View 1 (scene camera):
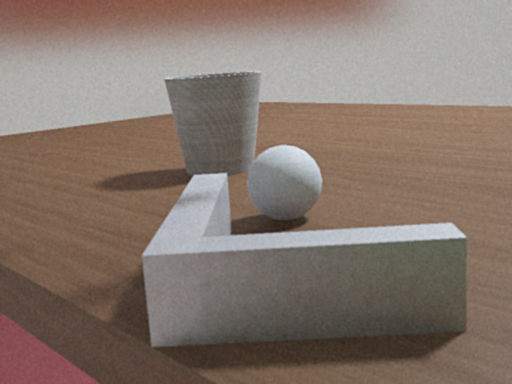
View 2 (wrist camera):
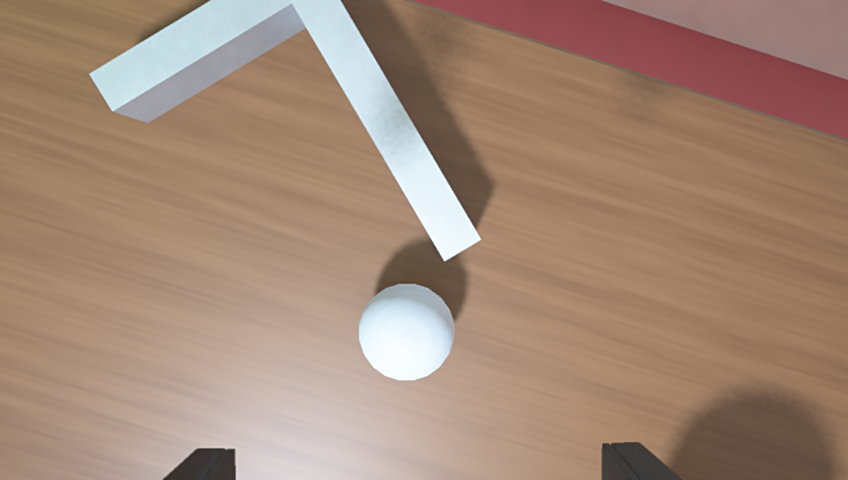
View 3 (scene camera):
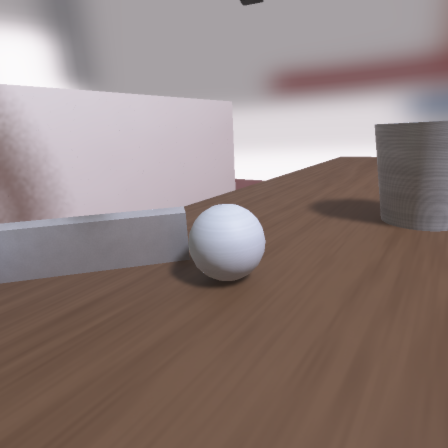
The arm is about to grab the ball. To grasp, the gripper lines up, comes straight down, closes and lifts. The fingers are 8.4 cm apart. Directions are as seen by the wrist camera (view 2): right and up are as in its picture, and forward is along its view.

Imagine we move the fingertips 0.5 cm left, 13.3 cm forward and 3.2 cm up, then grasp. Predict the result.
It slips out as the fingers close.
